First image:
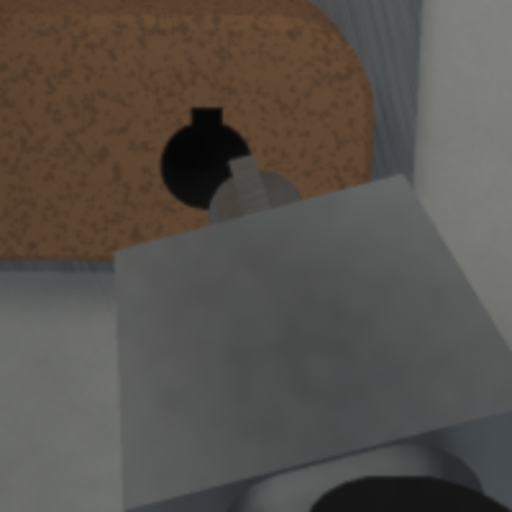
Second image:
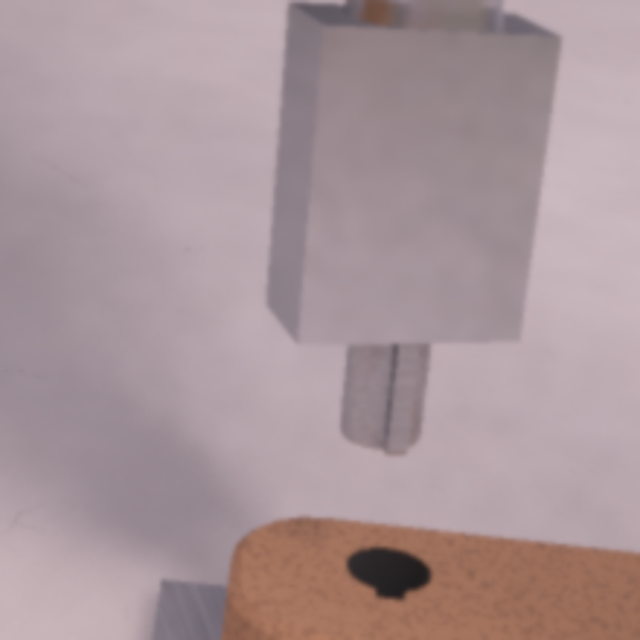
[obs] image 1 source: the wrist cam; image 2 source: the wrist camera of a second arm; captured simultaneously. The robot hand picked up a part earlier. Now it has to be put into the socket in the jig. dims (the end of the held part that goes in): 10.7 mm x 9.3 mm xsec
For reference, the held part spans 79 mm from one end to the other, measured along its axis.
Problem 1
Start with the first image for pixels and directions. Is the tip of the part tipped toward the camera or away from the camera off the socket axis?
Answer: toward
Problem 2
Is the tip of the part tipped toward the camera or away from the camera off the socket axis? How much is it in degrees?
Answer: 5 degrees toward
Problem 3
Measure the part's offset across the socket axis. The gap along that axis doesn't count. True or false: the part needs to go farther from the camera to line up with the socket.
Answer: True
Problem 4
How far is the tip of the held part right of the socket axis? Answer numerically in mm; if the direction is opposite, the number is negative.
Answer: 4.1
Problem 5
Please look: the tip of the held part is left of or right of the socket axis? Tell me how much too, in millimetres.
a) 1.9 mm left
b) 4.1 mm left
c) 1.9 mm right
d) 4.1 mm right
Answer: d
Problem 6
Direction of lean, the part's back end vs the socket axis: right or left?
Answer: right
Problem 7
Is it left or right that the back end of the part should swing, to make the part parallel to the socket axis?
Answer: left
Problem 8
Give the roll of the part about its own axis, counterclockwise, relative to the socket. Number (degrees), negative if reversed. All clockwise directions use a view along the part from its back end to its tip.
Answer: 16
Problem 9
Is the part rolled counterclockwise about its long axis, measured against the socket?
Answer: yes
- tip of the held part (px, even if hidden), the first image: [255, 212]
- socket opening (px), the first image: [206, 165]
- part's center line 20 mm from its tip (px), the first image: [288, 320]
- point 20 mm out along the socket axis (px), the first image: [216, 233]
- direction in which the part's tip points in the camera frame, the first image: [-0.03, -0.27, 0.96]
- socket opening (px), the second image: [389, 569]
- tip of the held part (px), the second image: [379, 434]
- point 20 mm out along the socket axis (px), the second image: [415, 420]
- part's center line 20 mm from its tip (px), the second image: [398, 264]
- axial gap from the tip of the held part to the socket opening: 18.4 mm
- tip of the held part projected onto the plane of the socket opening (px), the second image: [357, 572]
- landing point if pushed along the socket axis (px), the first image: [241, 152]
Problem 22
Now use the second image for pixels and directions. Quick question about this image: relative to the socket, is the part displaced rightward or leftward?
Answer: It's displaced leftward.
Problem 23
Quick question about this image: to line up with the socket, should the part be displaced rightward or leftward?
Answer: It should be displaced rightward.
